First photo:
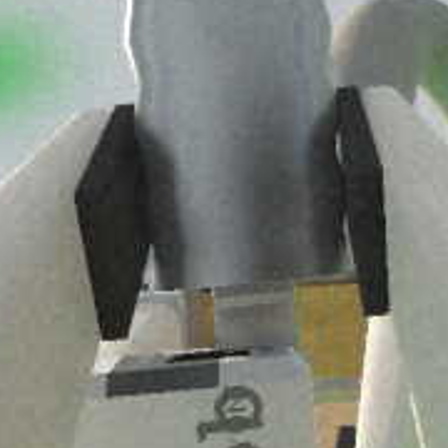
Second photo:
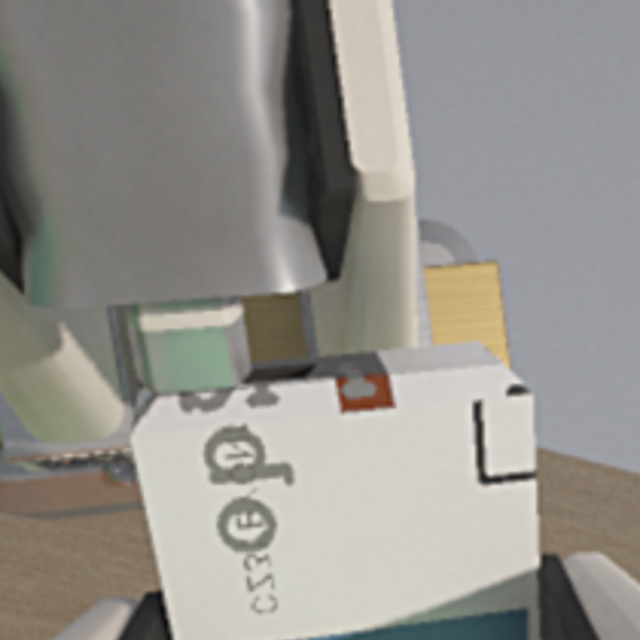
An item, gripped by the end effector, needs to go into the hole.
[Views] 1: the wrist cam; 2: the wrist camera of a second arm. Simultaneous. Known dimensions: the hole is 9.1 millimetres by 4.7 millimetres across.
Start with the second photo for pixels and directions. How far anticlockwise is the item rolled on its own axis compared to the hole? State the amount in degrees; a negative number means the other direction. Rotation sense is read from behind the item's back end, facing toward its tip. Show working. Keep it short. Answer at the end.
Across its tip, its midline runs from (139, 388) to (251, 379)
Matched to the hole, that would run from (139, 388) to (251, 379)
So it's rolled about 0°
Answer: 0
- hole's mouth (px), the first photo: (210, 355)
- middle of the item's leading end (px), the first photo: (259, 345)
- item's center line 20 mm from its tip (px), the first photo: (241, 162)
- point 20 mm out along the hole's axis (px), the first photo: (192, 167)
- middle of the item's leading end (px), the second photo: (195, 383)
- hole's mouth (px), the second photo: (262, 375)
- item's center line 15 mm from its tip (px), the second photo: (159, 176)
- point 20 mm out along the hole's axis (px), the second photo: (219, 96)
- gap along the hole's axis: 0.2 mm
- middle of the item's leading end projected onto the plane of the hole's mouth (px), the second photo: (196, 386)
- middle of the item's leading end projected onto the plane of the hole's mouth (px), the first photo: (260, 347)
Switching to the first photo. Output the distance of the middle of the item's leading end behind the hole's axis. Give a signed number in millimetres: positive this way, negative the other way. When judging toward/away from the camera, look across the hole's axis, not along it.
1.3
